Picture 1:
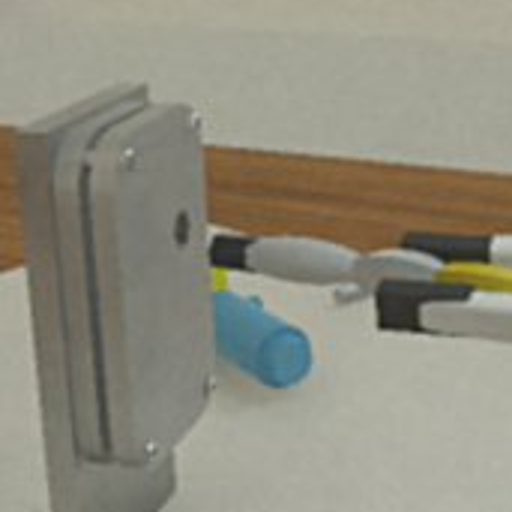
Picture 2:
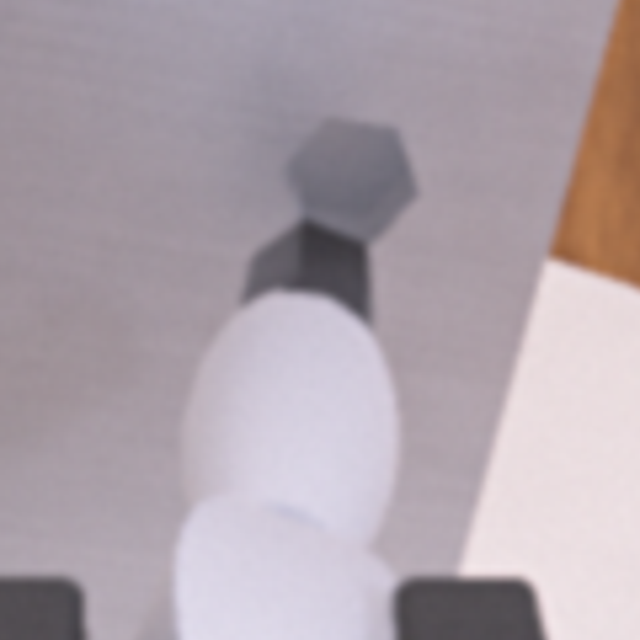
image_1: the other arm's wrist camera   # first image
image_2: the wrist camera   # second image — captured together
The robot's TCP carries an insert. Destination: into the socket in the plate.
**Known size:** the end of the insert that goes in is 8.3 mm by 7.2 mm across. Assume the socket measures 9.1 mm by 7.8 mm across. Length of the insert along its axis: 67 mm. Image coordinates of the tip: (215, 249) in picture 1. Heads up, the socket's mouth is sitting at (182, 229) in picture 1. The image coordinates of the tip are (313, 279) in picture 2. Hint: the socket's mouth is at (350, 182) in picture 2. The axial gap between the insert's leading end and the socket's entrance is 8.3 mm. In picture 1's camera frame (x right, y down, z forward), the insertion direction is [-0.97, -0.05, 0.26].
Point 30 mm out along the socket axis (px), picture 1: (314, 237)
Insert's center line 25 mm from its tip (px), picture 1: (324, 264)
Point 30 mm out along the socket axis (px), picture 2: (377, 390)
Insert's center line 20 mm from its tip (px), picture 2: (292, 433)
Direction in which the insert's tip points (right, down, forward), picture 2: [0.09, -0.61, 0.79]
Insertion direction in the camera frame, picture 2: [0.00, -0.60, 0.80]
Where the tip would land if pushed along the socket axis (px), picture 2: (309, 228)
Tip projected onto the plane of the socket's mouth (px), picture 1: (179, 247)
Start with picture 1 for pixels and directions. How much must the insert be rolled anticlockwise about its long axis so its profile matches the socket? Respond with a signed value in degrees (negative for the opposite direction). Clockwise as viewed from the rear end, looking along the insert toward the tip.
12.1
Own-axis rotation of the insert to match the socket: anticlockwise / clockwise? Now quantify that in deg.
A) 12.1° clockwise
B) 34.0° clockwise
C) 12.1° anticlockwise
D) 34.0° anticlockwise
C
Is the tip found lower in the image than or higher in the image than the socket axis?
Lower
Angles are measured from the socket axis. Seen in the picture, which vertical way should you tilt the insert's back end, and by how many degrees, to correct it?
Up, 3.3°
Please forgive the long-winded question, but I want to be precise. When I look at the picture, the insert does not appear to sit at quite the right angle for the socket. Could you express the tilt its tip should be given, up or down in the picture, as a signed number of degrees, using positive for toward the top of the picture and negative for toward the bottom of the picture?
-3.3°
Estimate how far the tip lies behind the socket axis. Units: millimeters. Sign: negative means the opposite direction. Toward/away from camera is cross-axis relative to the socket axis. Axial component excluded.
-0.8
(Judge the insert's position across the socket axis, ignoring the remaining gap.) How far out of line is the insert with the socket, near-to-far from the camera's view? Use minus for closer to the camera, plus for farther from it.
-0.8 mm
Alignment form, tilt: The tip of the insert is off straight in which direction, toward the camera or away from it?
The tip is off straight by 3.9° away from the camera.
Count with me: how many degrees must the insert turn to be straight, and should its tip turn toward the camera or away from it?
3.9 degrees, toward the camera.
